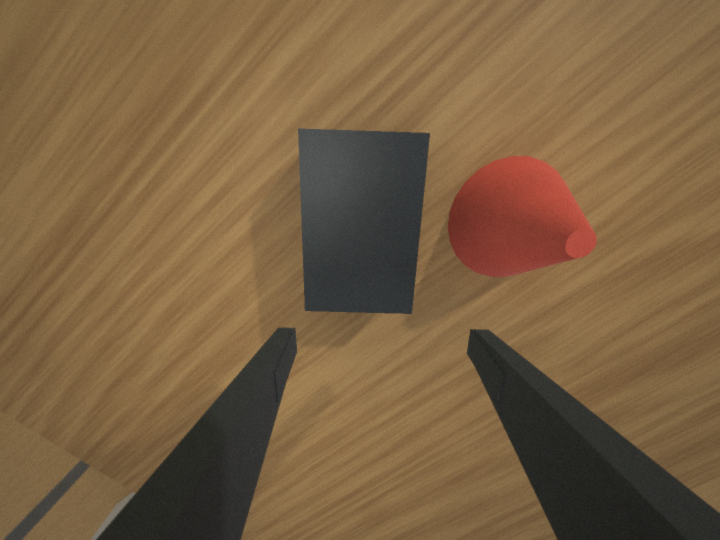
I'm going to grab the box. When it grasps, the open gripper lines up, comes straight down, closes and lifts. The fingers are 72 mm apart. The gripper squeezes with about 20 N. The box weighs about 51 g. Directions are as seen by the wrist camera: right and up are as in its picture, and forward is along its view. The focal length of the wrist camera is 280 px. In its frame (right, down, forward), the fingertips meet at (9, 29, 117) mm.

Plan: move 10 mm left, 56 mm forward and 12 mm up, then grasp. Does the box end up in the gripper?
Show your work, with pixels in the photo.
Open fingertips: (300, 297) and (416, 298)
Their height above the table: 17 mm
Way in: clear.
The fingers overlap it by 24 mm from their tips.
Width at the pads: 57 mm
Once gripped, the pads press on it head-on.
Weight: about 51 g
Center of mass: (360, 224), 44 mm horizontally from the middle of where it's gripped
The pads can hold that.
Answer: Yes

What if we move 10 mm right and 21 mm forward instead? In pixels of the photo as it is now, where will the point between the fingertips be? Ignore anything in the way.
(400, 329)
